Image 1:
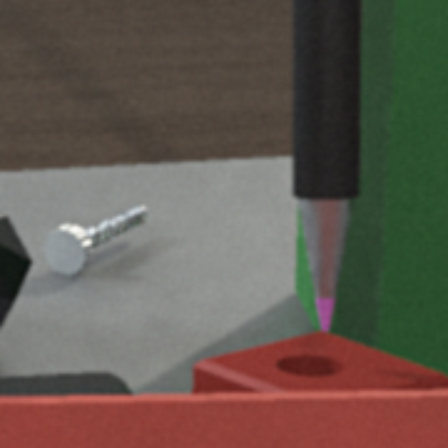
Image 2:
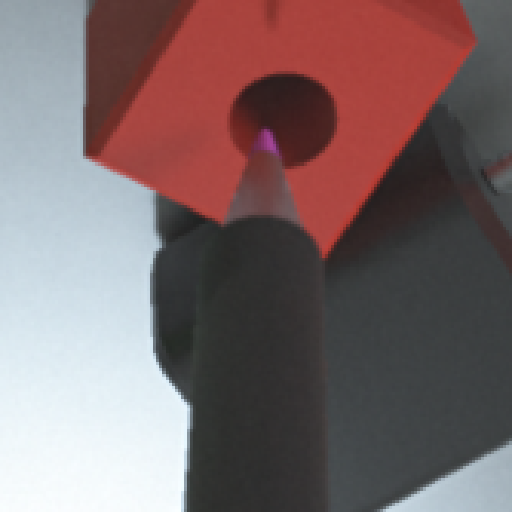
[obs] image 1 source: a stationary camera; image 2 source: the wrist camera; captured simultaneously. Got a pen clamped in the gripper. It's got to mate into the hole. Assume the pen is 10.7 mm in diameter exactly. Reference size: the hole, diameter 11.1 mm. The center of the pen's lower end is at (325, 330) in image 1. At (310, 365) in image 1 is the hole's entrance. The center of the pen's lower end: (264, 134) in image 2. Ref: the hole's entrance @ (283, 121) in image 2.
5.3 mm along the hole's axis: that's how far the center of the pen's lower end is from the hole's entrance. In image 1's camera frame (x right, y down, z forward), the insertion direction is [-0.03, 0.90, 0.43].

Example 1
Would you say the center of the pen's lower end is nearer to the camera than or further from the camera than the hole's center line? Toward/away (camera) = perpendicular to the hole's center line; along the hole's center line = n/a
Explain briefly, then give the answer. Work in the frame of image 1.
Image 1: leading end at (325, 330), hole at (310, 365)
Image 2: leading end at (264, 134), hole at (283, 121)
Let g be the gap along the axis, d the offset away from image 1's camera, and s the offset to the right in image 1
s ≈ 2.1 mm
In image 1 it looks 5.6 mm out along the axis: 0.95 g + 0.3 d = 5.6
In image 2 it looks -2.0 mm across the axis (right is positive): -1.0 d - 0.07 s = -2.0
Solving: g = 5.3 mm, d = 1.9 mm
Final answer: Further
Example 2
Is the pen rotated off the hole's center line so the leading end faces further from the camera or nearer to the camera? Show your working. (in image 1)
If it were straight, the pen would be seen about 73° from end-on
It's seen about 79° from end-on
Its back end leans 79 - 73 = 6° further from the camera, so its leading end points nearer to the camera
Final answer: Nearer
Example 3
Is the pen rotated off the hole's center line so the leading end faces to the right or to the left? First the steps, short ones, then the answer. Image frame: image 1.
Leading end at (325, 330)
30 mm back along its center line: (326, 138)
If it were straight, that would be at (333, 143)
The difference has a component of 7.3 px to the left
At about 6.45 px/mm, that's 7.3 / 6.45 = 1.1 mm
Its back end leans asin(1.1 / 30) = 2° that way, so its leading end points to the right
Final answer: Right
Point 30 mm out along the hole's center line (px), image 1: (318, 179)
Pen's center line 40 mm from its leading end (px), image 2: (258, 409)
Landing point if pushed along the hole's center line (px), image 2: (260, 108)
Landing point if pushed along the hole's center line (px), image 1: (323, 362)
